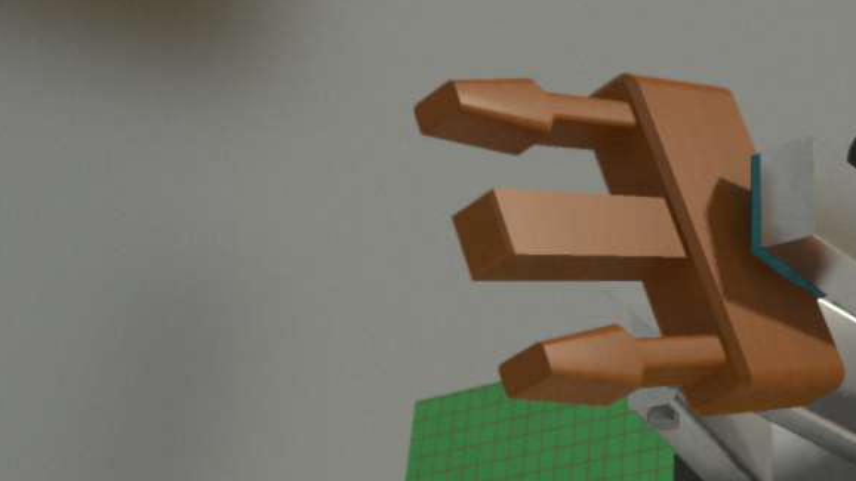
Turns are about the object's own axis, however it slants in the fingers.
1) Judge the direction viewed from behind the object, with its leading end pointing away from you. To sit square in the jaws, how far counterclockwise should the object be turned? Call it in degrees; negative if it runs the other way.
12

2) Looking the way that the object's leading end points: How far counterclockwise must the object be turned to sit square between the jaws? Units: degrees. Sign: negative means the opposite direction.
12

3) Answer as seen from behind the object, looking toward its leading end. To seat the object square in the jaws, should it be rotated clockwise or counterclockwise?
Counterclockwise

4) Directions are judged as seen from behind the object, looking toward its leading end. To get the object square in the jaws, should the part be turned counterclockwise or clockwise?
Counterclockwise
